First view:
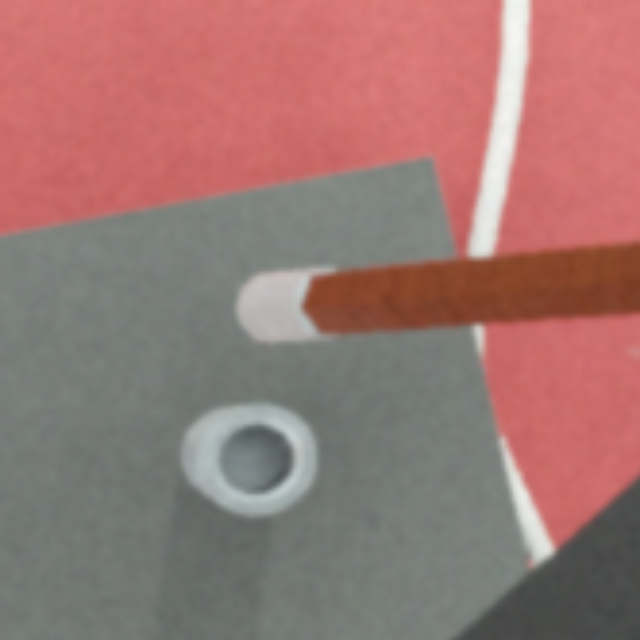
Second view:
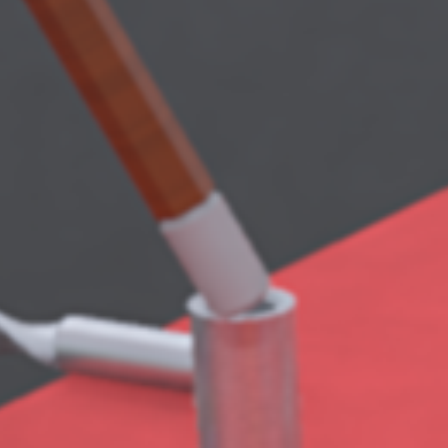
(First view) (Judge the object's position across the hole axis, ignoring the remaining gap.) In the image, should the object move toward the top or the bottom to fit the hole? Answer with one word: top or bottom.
bottom

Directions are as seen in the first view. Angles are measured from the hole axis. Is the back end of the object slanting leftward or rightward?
It slants rightward.
